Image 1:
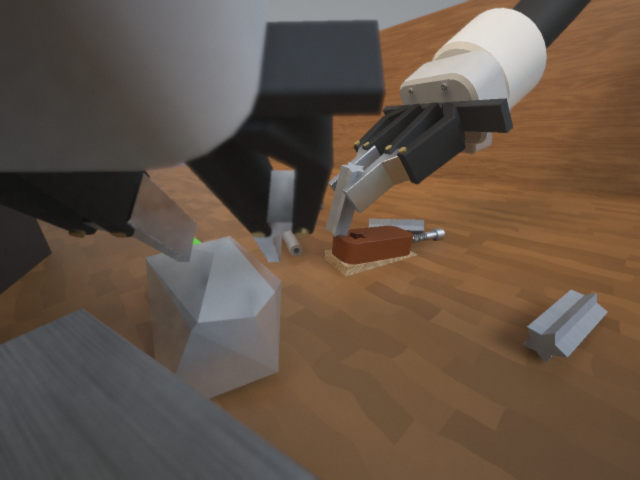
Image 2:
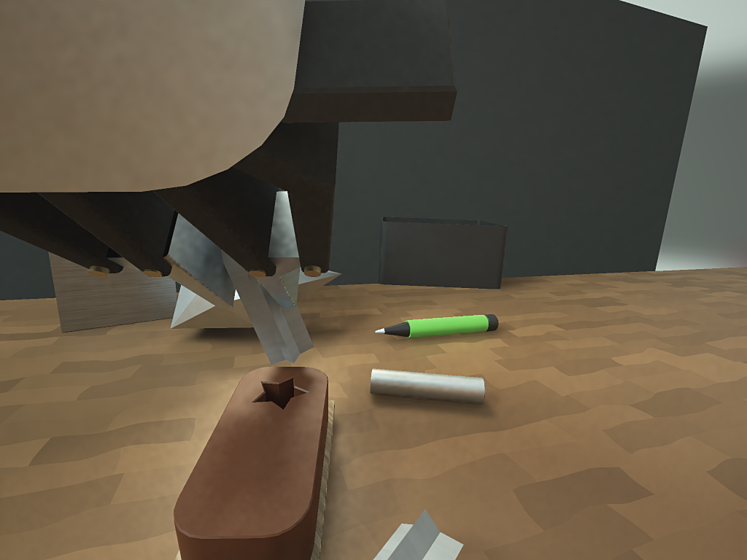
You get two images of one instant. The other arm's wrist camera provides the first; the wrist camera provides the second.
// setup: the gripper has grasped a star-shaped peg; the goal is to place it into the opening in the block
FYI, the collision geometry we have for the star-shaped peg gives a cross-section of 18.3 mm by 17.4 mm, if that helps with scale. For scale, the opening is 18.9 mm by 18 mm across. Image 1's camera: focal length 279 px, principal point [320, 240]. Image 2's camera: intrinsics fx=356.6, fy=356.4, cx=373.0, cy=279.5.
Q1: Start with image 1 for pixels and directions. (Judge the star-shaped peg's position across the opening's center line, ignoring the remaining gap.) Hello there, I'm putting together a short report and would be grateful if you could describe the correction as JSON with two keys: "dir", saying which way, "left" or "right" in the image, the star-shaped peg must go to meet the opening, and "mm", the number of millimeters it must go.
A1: {"dir": "right", "mm": 16.2}

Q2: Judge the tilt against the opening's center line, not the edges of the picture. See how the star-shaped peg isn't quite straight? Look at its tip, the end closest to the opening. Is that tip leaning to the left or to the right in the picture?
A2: Left

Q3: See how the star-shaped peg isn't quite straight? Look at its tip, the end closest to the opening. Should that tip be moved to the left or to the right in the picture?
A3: Right

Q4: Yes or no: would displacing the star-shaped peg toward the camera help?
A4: No

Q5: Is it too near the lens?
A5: Yes

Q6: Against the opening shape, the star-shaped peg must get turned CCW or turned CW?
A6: CCW

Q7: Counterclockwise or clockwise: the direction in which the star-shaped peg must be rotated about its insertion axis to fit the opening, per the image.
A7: counterclockwise

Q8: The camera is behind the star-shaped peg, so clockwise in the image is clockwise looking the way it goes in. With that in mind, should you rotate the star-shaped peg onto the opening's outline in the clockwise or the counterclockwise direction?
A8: Rotate it in the counterclockwise direction.

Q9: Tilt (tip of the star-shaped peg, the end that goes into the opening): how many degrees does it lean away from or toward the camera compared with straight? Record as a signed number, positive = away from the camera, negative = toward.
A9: 16°

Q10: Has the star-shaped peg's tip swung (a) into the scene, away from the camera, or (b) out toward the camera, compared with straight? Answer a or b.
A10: a
